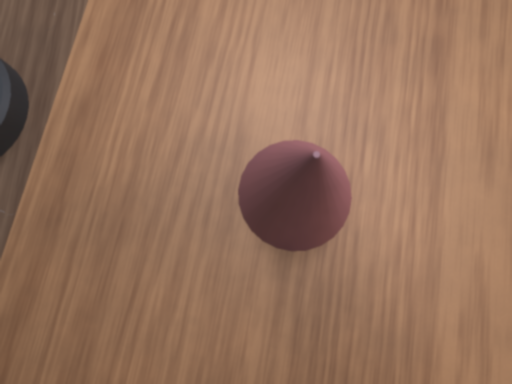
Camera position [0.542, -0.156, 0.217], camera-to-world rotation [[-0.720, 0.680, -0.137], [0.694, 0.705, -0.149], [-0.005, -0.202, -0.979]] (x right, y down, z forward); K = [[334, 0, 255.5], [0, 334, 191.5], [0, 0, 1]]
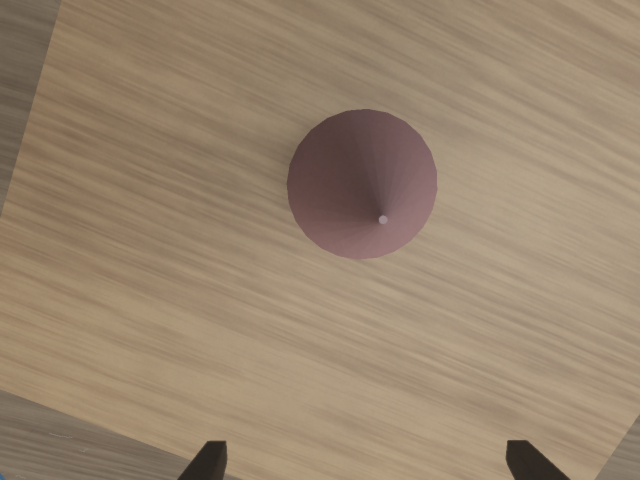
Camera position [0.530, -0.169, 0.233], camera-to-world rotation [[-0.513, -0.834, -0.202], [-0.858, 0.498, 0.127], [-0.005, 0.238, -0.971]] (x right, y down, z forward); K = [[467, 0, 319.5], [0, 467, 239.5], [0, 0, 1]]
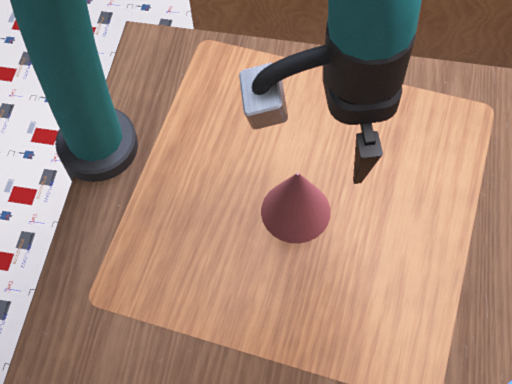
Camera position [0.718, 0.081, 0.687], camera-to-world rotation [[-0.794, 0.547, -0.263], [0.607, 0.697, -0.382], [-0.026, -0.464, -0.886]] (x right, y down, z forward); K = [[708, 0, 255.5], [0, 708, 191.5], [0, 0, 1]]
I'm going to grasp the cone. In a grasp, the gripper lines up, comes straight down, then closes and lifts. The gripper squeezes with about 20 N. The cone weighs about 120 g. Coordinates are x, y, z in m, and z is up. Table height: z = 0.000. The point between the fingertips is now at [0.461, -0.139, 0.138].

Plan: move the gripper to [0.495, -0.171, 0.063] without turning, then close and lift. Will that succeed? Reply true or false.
true

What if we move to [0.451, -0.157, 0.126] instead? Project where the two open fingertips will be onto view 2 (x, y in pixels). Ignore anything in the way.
[311, 418] and [565, 417]
